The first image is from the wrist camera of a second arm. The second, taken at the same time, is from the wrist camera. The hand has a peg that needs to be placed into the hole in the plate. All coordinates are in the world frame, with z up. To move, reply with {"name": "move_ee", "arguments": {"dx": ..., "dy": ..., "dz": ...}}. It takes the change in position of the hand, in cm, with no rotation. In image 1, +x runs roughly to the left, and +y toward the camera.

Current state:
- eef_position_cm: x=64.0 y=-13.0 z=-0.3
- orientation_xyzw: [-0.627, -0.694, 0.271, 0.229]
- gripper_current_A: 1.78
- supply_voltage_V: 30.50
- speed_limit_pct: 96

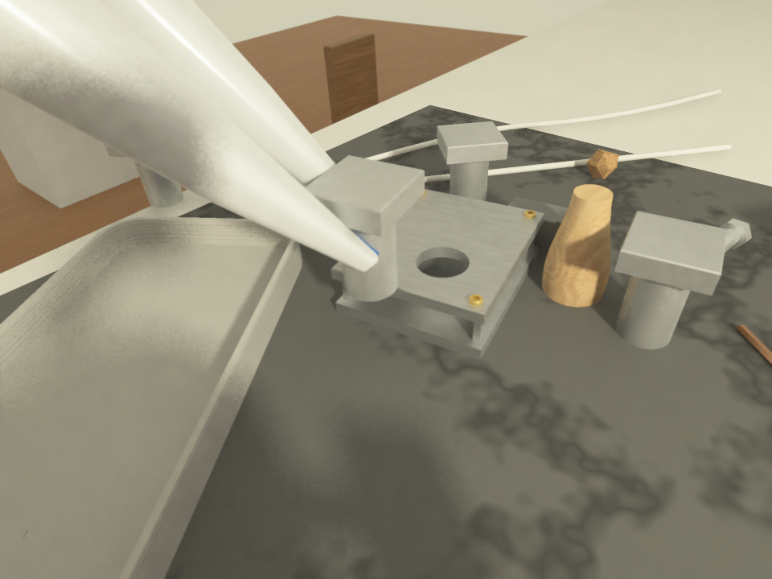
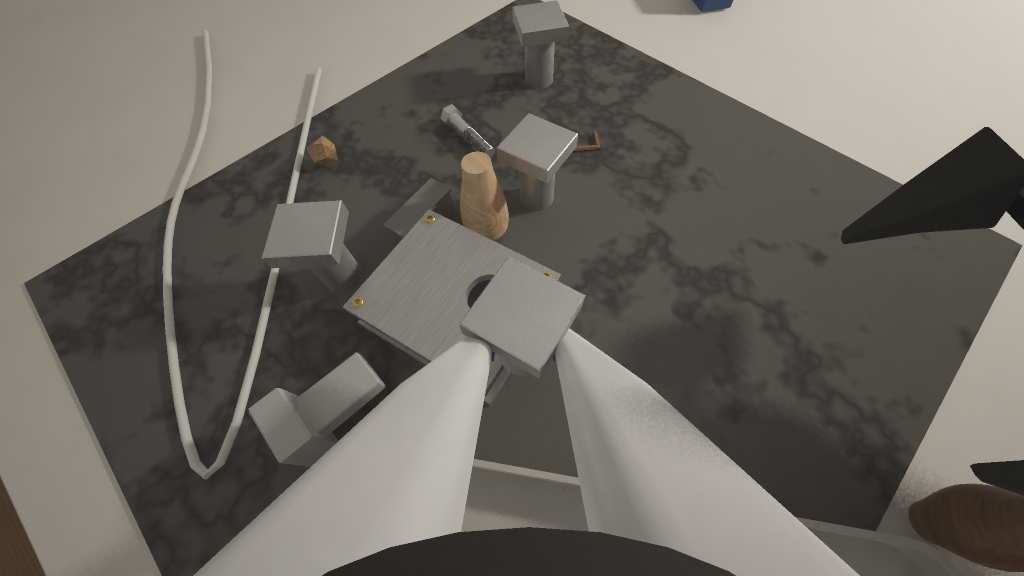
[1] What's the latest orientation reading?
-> [-0.627, -0.694, 0.271, 0.229]
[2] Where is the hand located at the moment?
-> x=64.0 y=-13.0 z=-0.3
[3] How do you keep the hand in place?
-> {"name": "move_ee", "arguments": {"dx": 0.0, "dy": 0.0, "dz": 0.0}}
